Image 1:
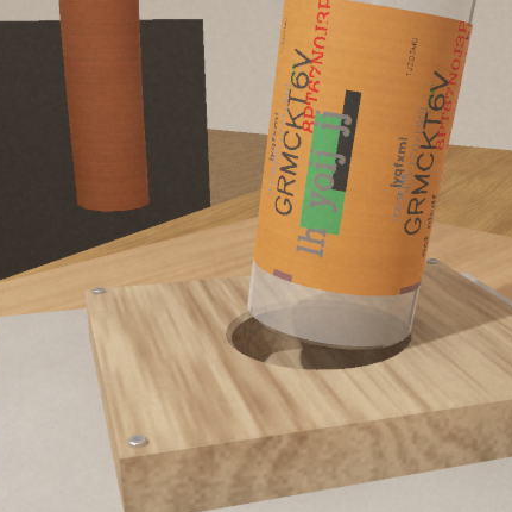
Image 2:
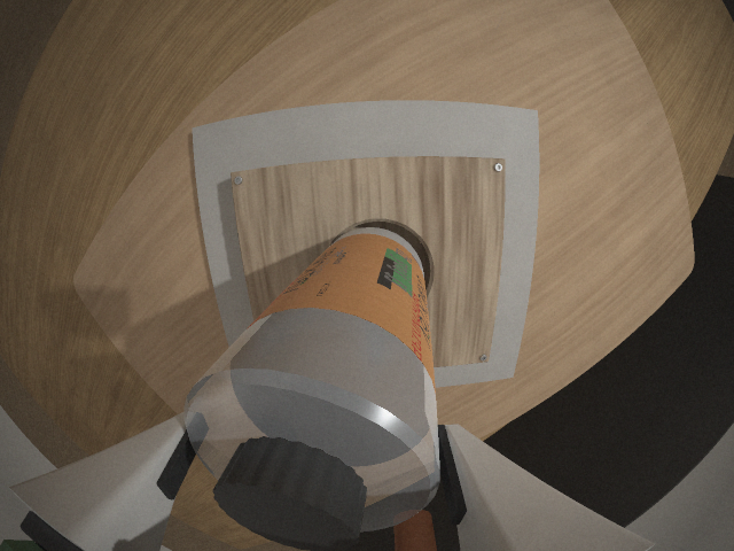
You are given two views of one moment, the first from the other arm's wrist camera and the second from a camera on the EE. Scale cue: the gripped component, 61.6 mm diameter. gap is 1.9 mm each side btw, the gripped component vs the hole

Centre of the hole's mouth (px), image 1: (318, 331)
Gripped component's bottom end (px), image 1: (328, 320)
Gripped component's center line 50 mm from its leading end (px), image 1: (350, 186)
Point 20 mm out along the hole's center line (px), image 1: (319, 280)
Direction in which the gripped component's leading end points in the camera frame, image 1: [-0.15, 0.92, 0.36]
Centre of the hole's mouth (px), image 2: (378, 275)
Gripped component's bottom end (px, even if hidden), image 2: (371, 277)
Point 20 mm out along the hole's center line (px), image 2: (379, 287)
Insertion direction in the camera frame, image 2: [0.00, -0.33, 0.94]
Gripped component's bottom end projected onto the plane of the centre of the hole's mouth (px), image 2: (371, 275)
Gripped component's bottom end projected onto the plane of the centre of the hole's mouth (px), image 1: (328, 330)

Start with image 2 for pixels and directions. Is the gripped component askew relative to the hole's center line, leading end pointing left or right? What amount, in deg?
Right, 8 deg

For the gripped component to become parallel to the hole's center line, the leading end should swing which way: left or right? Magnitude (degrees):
Left, 8 deg

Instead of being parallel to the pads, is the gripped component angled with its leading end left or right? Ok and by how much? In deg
Right, 8 deg

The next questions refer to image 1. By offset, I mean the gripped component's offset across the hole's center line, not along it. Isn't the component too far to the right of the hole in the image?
Yes

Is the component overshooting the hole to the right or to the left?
right
